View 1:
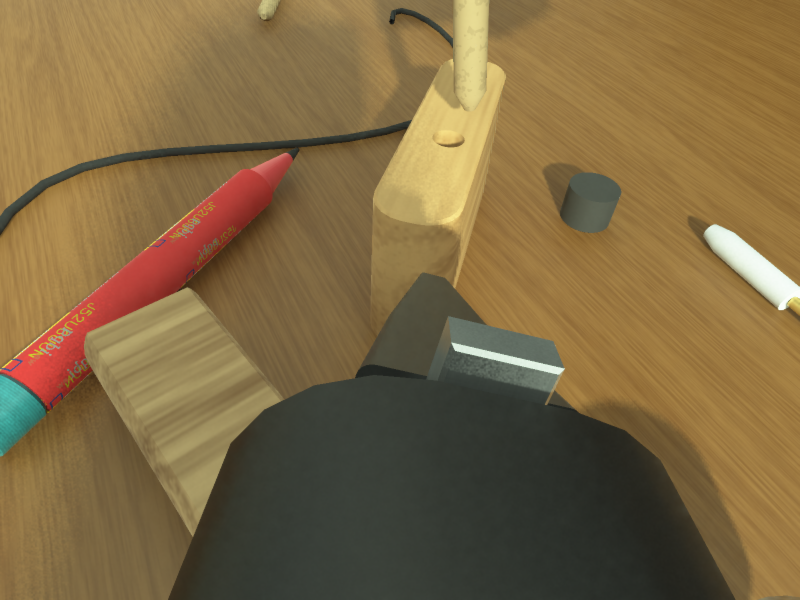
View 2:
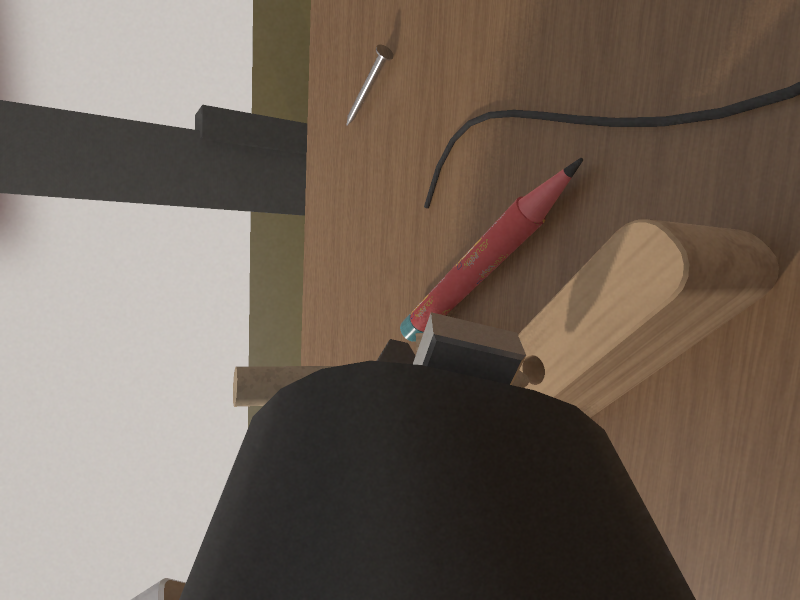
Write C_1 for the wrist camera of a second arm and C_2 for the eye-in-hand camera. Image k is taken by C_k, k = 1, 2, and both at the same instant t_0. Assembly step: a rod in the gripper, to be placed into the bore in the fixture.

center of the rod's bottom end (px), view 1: (469, 108)
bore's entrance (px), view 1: (448, 138)
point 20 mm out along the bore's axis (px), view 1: (457, 70)
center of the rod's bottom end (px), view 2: (525, 380)
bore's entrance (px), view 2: (533, 369)
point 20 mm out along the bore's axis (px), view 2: (484, 376)
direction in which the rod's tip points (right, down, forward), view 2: [0.91, 0.06, 0.42]
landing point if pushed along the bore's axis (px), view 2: (545, 377)
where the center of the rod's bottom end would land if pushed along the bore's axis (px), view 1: (465, 136)

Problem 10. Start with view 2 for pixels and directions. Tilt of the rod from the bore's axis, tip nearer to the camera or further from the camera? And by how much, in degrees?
nearer, 5°

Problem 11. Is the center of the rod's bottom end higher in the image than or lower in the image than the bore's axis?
lower

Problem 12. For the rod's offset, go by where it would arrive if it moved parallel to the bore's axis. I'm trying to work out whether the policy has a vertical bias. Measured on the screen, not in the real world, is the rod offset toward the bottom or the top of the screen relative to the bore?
Bottom

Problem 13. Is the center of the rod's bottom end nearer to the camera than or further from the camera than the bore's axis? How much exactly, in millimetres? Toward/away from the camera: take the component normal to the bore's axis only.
nearer, 4.4 mm

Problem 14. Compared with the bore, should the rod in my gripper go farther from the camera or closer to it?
It should go farther from the camera.

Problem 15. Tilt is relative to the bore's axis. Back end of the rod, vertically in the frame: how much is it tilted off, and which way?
6°, up
